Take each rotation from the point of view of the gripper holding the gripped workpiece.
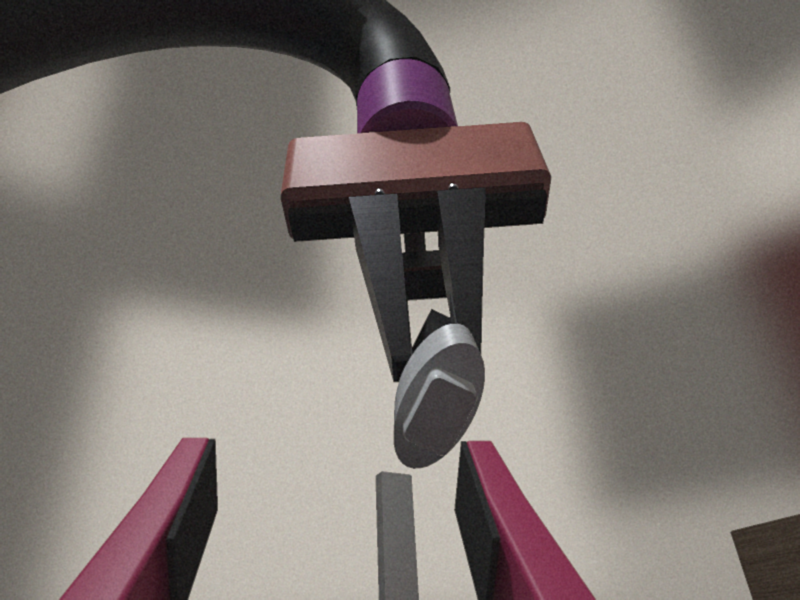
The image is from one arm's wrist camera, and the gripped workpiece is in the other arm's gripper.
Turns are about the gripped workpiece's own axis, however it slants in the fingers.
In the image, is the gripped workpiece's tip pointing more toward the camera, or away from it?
Toward

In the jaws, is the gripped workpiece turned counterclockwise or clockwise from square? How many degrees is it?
30° counterclockwise

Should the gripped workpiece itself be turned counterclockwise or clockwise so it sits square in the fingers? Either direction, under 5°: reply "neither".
Clockwise
